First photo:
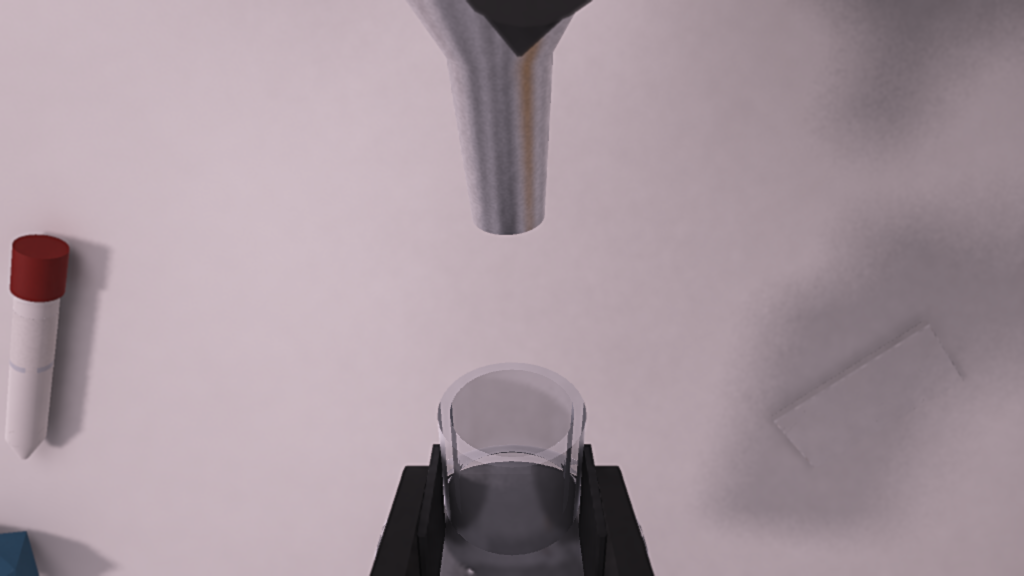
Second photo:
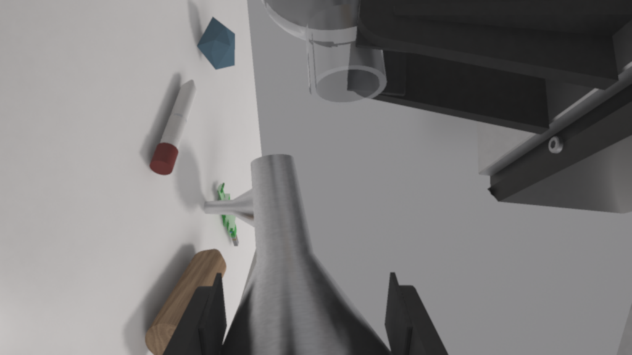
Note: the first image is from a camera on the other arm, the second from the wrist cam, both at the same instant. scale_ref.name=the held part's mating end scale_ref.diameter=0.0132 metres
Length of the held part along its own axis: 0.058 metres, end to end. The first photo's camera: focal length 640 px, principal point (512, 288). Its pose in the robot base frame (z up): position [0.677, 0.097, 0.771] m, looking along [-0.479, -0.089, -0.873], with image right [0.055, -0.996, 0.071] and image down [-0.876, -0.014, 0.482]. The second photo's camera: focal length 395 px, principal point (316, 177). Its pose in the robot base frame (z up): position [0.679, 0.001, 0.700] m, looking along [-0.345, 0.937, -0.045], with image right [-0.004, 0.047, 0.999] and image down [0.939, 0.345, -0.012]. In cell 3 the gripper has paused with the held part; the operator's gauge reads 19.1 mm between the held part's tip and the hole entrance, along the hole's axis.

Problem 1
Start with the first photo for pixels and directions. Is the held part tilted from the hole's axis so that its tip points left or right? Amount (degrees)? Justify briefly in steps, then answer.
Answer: Tip at (508, 215)
20 mm back along its center line: (501, 78)
If it were straight, that would be at (507, 73)
The difference has a component of 6.8 px left
At about 7.9 px/mm, that's 6.8 / 7.9 = 0.9 mm
Its tail end leans asin(0.9 / 20) = 3° that way, so its tip points right
Answer: 3° right
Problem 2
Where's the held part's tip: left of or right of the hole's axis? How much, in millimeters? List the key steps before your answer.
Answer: Tip at (508, 215), hole at (511, 409)
Gap along the axis ≈ 19.1 mm
Pushed straight in, it lands at (508, 322)
Its miss has a component of 3.1 px left
Scale that way ≈ 6.78 px/mm
Offset = 3.1 / 6.78 = 0.5 mm
Answer: 0.5 mm left
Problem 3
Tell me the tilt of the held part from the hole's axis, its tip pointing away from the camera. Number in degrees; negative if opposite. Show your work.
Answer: Tip at (508, 215)
20 mm back along its center line: (501, 78)
If it were straight, that would be at (507, 73)
The difference has a component of 3.8 px toward the camera
At about 2.07 px/mm, that's 3.8 / 2.07 = 1.8 mm
Its tail end leans asin(1.8 / 20) = 5° that way, so its tip points away from the camera
Answer: +5
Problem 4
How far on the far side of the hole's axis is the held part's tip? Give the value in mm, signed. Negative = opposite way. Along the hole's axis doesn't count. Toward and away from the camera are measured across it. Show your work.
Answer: The first photo: tip at (508, 215), hole at (511, 409)
The second photo: tip at (272, 161), hole at (347, 87)
Let g be the gap along the axis, d the offset away from the first photo's camera, and s the offset to the right in the first photo
s ≈ -0.5 mm
In the first photo it looks 27.7 mm out along the axis: 0.73 g + 0.69 d = 27.7
In the second photo it looks -19.9 mm across the axis (right is positive): -0.99 d + 0.15 s = -19.9
Solving: g = 19.0 mm, d = 20.0 mm
Answer: +20.0
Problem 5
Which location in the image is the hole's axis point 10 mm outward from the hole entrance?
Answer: (511, 351)
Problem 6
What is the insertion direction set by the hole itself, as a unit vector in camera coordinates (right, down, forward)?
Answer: [0.00, 0.84, 0.54]
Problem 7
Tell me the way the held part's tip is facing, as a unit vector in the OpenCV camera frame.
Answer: [0.04, 0.79, 0.62]
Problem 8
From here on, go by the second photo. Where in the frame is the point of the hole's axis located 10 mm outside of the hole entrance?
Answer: (351, 122)
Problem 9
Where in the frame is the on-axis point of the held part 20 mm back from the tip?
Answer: (283, 243)
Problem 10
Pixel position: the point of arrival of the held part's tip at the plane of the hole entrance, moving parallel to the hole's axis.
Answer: (269, 91)
